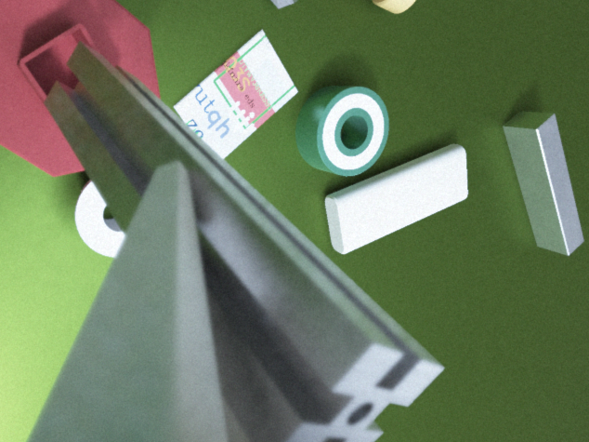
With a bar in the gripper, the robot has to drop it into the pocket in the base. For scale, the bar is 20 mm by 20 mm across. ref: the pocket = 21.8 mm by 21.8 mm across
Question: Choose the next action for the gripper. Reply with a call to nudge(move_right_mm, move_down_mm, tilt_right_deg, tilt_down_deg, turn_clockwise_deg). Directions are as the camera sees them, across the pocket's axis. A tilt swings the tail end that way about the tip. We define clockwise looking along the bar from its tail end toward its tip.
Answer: nudge(-0.6, -3.8, -4, -18, 28)
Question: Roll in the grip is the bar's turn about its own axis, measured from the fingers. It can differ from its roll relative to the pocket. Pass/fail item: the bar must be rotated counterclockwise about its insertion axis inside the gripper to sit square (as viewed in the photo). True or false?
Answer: False
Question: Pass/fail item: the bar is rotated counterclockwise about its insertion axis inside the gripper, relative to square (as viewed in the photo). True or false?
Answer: True
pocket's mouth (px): (71, 75)
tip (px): (91, 89)
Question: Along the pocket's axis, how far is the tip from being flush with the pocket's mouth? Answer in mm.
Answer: Can't tell exactly from nearly end-on: about 16 to 36 mm. A look from the side would settle it.
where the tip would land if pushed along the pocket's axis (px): (74, 87)
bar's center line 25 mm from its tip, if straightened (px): (111, 92)
